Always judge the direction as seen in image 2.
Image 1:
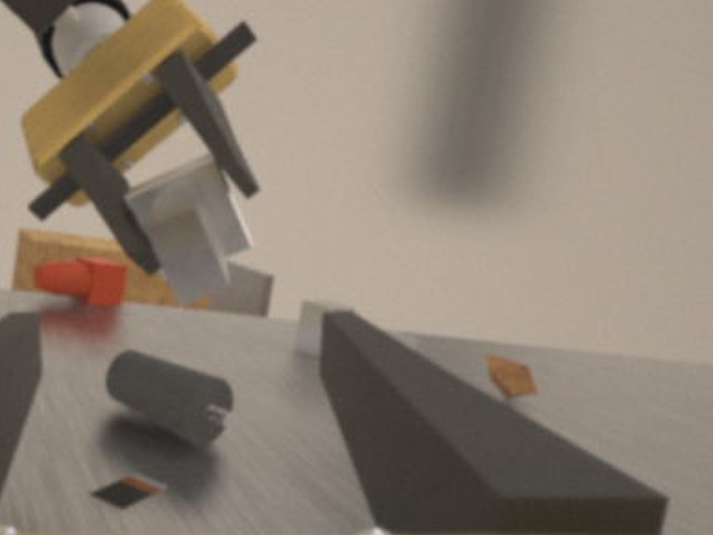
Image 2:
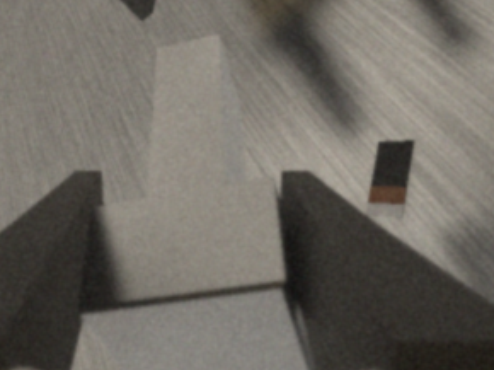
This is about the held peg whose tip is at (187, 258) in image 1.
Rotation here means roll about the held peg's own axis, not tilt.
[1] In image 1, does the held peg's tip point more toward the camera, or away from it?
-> Toward
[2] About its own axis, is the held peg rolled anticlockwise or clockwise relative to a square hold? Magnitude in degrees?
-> Anticlockwise, 15 degrees
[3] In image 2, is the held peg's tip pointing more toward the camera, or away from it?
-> Away
